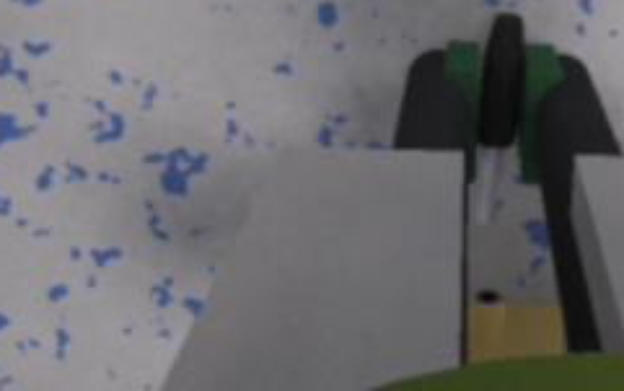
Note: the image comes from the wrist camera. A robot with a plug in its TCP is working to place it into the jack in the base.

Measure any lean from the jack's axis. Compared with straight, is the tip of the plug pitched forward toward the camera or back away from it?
The tip is pitched back away from the camera.

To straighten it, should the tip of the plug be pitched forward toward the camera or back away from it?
The tip should be pitched forward toward the camera.

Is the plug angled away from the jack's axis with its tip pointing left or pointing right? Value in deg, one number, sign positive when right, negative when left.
-3.4

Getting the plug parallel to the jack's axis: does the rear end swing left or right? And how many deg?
Left, 3.4°

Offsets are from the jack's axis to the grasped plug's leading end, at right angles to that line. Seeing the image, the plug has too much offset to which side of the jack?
The left
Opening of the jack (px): (487, 297)
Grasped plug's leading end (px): (485, 220)
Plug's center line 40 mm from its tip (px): (507, 31)
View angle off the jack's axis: 58.3°
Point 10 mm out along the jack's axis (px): (490, 251)
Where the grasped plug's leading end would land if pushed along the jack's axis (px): (481, 291)
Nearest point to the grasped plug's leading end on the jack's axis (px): (491, 226)
